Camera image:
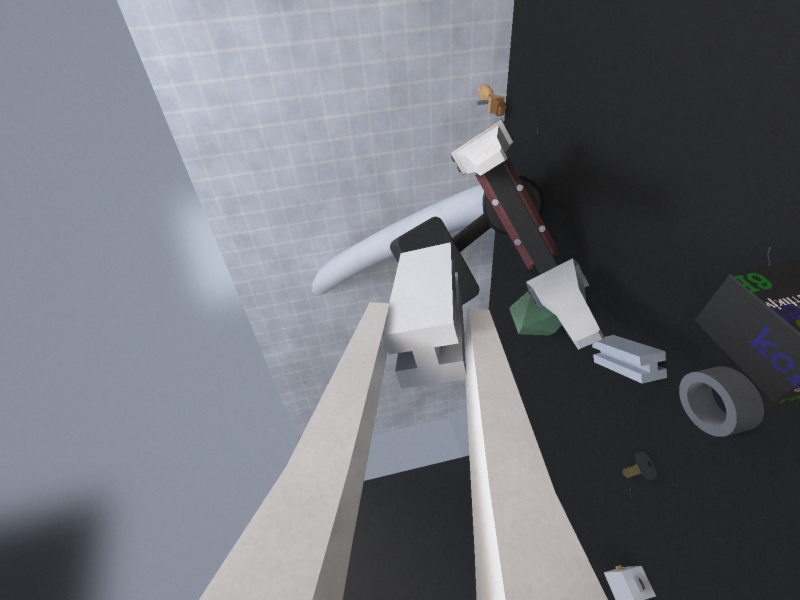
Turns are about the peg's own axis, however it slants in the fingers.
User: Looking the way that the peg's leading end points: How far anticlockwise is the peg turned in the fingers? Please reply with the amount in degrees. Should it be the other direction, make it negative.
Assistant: 17
